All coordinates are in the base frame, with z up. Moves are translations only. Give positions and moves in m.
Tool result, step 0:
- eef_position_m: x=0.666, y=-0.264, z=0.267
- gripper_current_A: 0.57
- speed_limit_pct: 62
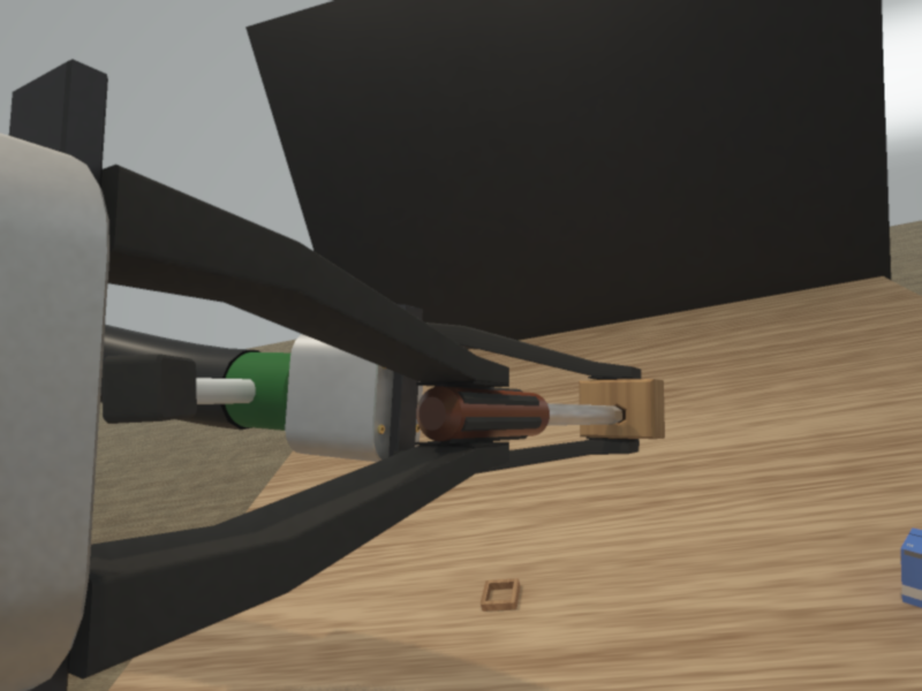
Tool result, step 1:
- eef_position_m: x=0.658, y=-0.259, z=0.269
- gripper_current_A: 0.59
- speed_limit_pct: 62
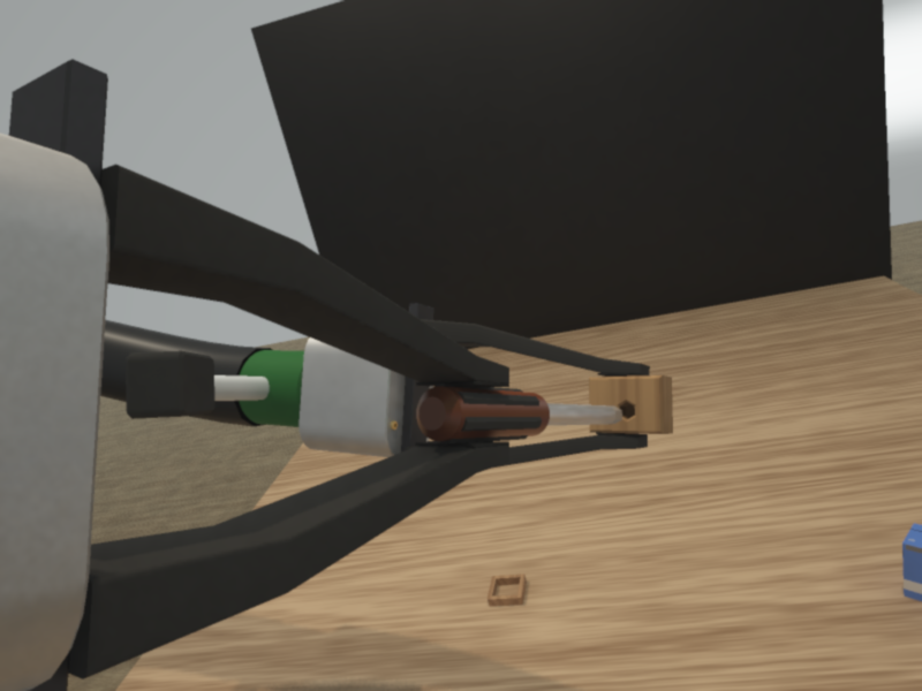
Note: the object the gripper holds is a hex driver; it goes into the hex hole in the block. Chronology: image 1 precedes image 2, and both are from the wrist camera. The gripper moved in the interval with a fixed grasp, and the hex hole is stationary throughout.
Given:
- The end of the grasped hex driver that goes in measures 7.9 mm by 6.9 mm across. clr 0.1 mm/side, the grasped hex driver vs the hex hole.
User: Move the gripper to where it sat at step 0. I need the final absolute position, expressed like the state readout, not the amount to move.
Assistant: x=0.666, y=-0.264, z=0.267
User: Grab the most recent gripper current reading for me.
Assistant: 0.59 A
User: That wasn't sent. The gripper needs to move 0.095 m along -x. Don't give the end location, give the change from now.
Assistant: x=-0.095, y=0.000, z=0.000
